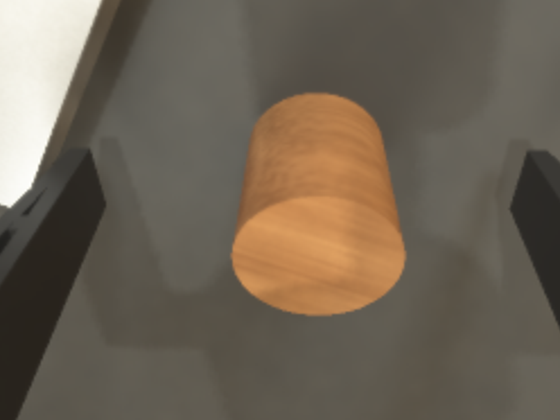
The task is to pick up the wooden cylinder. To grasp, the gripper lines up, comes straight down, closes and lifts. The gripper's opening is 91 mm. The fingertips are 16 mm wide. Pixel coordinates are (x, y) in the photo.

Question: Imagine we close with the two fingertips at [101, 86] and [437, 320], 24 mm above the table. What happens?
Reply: It's held firmly, and lifts cleanly.
